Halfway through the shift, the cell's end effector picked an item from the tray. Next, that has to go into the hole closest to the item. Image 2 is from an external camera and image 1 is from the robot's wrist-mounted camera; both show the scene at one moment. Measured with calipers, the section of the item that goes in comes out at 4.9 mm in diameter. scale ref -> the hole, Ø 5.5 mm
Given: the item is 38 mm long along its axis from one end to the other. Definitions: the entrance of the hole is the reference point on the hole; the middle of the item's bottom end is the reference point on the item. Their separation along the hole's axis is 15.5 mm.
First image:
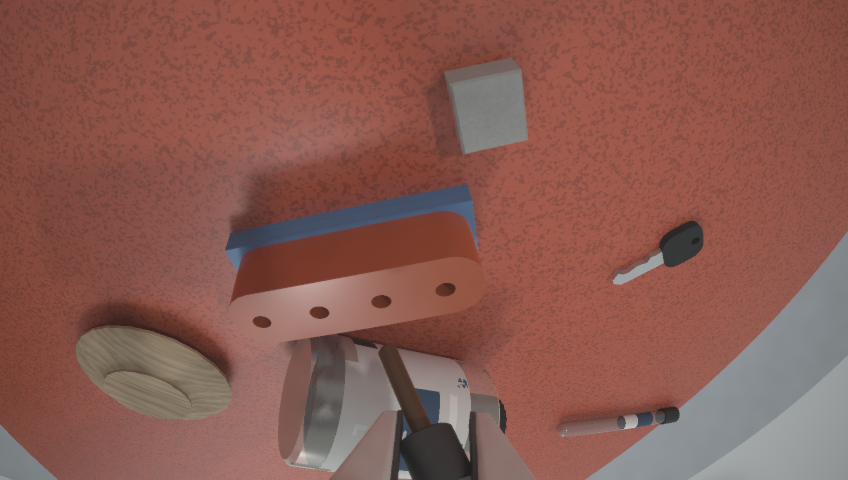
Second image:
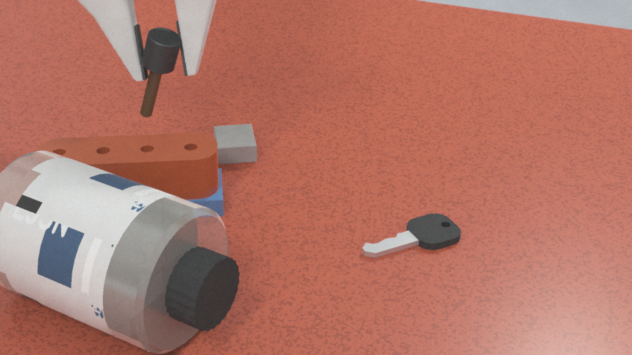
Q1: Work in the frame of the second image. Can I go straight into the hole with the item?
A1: Not yet. Swing the item's rear end 15 degrees left and 9 degrees away from the camera, pivoting on its leading end. Then slide it straight in.
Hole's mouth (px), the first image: x=381, y=301
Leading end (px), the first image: x=386, y=347
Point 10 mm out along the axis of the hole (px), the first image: x=383, y=331
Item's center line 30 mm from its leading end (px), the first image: x=434, y=456
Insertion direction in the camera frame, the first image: [-0.11, -0.66, 0.74]
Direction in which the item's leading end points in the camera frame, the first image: [-0.38, -0.68, 0.62]
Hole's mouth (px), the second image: x=147, y=148
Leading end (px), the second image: x=145, y=115
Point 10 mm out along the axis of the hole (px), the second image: x=145, y=127
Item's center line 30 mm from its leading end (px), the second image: x=160, y=53
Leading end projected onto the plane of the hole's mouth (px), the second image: x=148, y=148
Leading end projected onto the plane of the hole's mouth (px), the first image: x=382, y=300
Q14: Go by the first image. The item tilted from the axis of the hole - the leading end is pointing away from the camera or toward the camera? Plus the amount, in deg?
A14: Toward, 5 degrees
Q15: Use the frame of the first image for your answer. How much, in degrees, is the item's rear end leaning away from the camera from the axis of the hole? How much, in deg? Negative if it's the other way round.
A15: 5
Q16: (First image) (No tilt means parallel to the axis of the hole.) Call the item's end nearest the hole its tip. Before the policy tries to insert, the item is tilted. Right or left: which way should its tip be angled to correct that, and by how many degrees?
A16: Right, 16 degrees
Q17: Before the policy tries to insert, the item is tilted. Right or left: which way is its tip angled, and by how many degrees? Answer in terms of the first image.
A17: Left, 16 degrees
